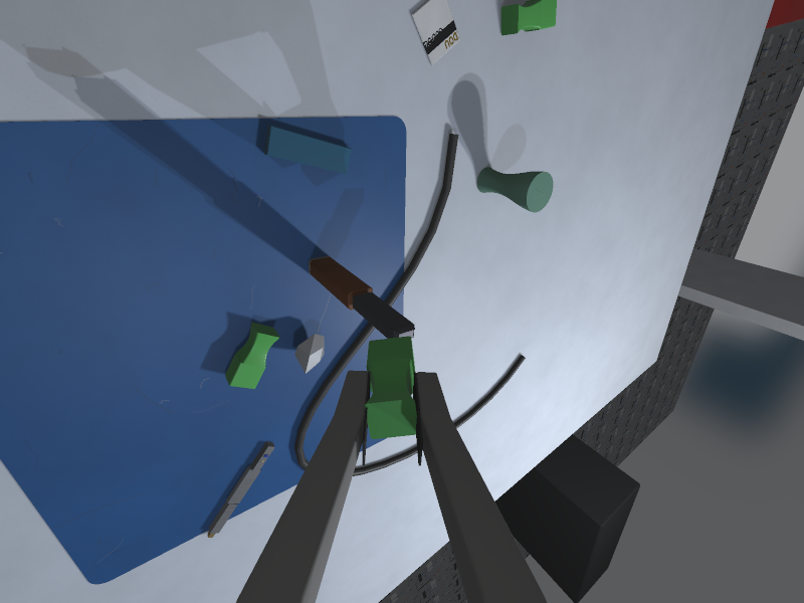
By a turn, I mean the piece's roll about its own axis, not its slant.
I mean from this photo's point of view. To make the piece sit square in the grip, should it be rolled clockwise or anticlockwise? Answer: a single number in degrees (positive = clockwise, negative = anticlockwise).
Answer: 9
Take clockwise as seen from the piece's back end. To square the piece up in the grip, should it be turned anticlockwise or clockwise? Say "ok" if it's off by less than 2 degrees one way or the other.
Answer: Clockwise
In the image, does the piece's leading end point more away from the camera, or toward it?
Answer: Away
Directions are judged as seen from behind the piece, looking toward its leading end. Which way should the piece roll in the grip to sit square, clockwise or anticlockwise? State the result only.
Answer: Clockwise
